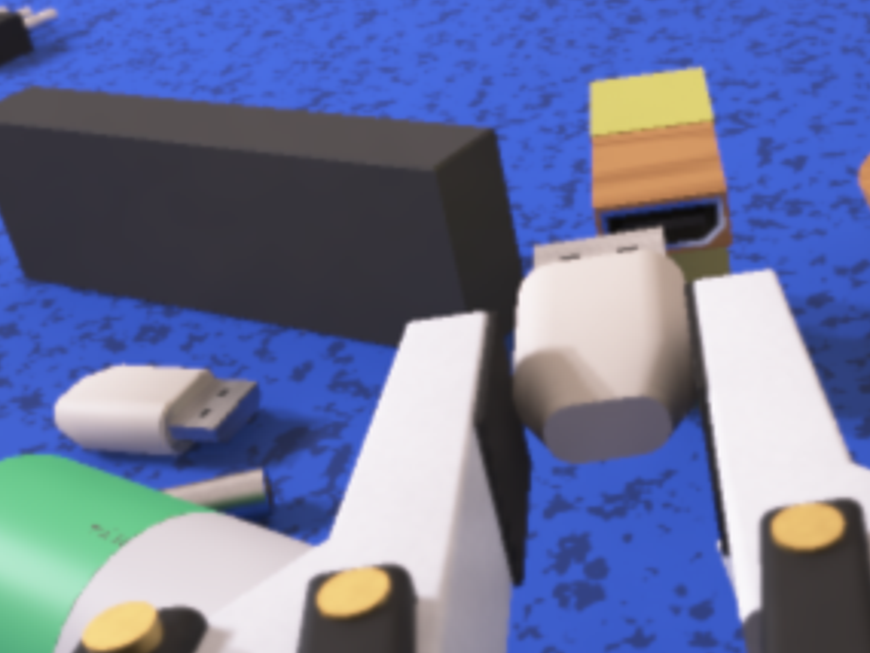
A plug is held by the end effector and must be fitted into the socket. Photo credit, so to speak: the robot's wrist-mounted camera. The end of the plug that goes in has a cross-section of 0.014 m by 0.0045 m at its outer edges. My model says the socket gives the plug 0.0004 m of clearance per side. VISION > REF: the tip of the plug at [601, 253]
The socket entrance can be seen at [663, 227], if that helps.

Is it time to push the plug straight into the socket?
Not yet. Shift the plug 7.7 mm to the right and 11.1 mm further from the camera. Then guide it straight in.

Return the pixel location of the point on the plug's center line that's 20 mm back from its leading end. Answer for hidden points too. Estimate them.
[604, 352]

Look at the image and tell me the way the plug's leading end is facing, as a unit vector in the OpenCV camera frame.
[-0.07, -0.50, 0.86]

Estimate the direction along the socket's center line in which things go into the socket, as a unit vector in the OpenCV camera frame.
[-0.06, -0.47, 0.88]

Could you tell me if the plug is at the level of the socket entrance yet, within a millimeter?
No

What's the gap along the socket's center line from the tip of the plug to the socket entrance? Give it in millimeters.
28.5 mm

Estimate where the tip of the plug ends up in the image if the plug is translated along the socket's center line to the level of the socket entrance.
[599, 153]
